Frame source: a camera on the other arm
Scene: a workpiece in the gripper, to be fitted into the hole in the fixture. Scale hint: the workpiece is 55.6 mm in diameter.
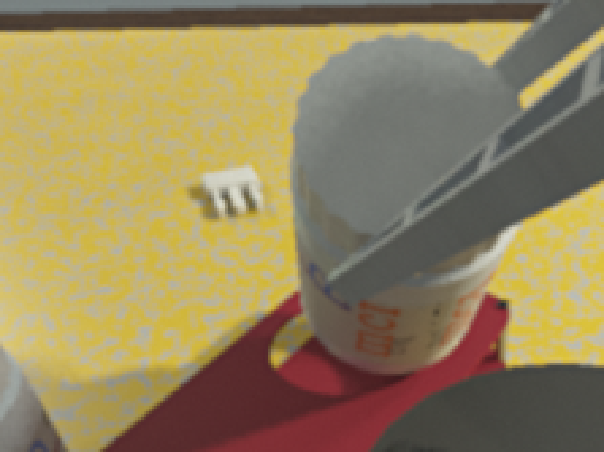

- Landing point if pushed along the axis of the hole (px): [391, 346]
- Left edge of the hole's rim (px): [269, 348]
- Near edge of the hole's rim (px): [355, 394]
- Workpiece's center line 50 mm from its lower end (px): [404, 206]
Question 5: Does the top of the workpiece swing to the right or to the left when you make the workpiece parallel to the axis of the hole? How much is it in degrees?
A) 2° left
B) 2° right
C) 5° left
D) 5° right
C
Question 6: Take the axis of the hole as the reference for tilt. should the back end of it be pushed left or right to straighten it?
left
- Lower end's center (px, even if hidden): [387, 293]
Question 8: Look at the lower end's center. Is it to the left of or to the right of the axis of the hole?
Right
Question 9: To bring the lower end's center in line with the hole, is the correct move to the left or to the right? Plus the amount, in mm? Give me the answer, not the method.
Left, 13.5 mm
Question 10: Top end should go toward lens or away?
away
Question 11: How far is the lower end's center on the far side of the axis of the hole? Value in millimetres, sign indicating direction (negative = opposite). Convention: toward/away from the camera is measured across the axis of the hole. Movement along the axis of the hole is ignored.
-5.0
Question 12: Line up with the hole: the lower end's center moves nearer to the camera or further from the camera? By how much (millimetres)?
Further, 5.0 mm
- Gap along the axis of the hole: 21.1 mm
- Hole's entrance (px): [351, 341]
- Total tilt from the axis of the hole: 33°
